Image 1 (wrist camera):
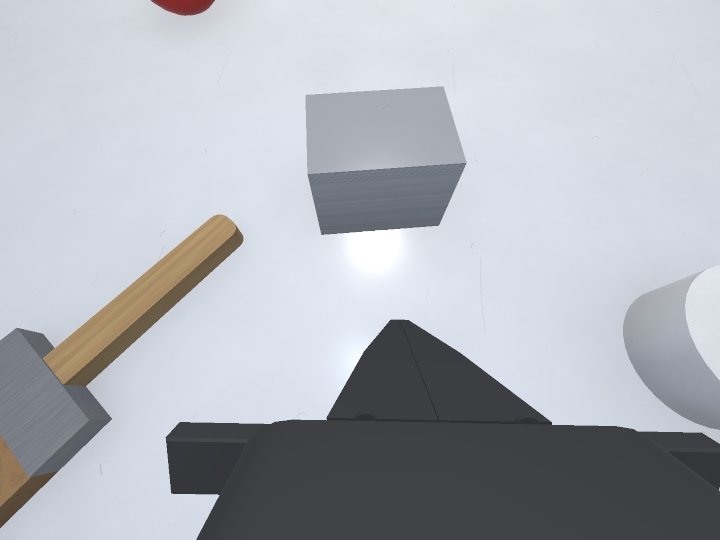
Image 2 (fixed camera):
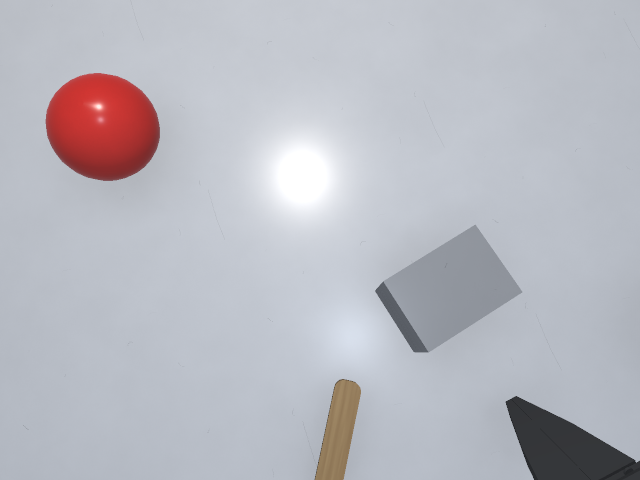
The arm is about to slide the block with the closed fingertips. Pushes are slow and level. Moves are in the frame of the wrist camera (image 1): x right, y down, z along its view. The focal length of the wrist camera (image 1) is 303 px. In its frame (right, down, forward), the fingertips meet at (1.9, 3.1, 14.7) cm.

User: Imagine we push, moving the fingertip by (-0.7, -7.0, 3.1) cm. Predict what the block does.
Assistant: It slides along with almost no turn.

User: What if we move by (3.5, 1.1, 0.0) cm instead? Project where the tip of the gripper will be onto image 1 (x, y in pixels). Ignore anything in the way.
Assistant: (470, 354)

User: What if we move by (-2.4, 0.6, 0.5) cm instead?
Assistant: (349, 343)
